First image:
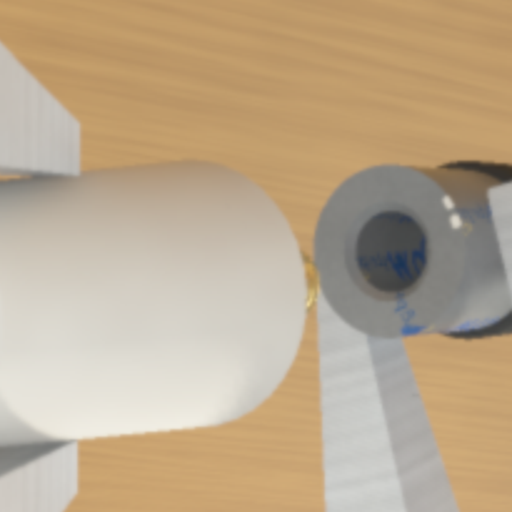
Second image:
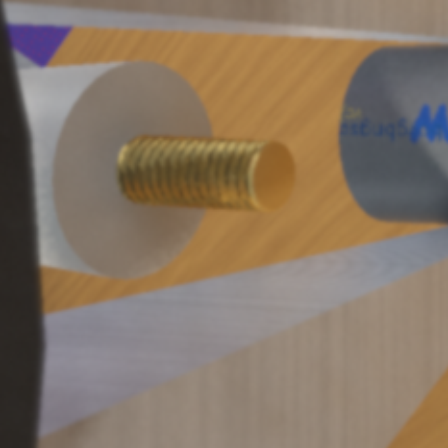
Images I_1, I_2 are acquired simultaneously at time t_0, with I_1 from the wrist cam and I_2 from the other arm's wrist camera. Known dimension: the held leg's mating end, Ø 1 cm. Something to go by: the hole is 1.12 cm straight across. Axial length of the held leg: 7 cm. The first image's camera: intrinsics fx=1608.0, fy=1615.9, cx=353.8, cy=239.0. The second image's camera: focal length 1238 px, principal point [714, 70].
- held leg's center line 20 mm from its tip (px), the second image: [154, 170]
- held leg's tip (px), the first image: [288, 283]
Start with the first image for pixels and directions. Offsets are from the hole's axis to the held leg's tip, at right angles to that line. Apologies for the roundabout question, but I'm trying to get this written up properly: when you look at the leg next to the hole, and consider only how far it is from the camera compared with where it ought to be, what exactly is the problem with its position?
It's too far from the camera
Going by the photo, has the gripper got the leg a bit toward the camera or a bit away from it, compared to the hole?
A bit away from the camera, 5.2 mm.
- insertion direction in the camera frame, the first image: [0.50, 0.00, 0.87]
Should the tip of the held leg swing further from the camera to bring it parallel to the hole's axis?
no
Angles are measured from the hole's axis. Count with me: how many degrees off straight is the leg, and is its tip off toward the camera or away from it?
2.0 degrees, away from the camera.
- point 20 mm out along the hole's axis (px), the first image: [310, 253]
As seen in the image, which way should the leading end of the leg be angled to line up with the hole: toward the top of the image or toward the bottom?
bottom
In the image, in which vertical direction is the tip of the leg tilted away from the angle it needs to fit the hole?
Up
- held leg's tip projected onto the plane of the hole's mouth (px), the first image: [354, 279]
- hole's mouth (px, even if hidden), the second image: [393, 133]
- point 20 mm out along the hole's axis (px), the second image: [269, 132]
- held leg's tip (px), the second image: [274, 176]
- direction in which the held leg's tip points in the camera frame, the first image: [0.46, -0.03, 0.89]
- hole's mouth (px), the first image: [387, 251]
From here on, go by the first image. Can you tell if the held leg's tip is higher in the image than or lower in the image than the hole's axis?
lower
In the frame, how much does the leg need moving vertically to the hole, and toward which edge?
3.7 mm, toward the top edge
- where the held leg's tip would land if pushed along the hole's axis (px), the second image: [382, 179]
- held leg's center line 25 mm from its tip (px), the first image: [178, 294]
